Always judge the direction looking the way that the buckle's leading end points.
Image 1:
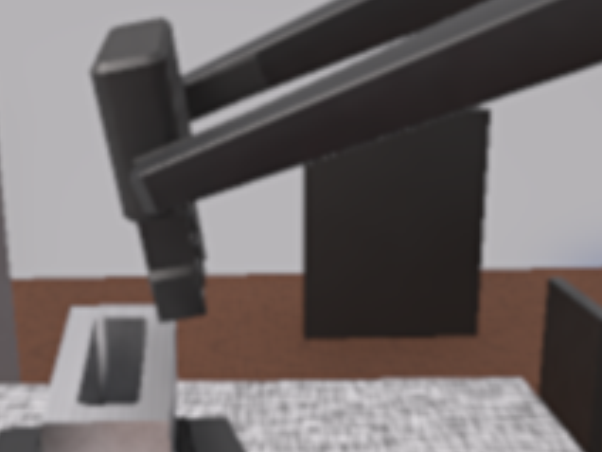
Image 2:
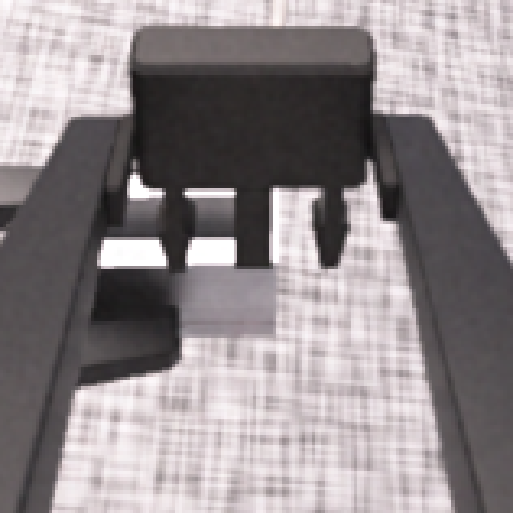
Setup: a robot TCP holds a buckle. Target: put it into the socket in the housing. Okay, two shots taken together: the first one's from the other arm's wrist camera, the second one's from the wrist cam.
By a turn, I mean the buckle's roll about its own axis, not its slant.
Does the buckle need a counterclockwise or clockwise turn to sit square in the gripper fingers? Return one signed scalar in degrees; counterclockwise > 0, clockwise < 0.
0.0
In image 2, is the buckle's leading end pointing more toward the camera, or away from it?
away
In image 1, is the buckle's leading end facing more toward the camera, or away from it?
away
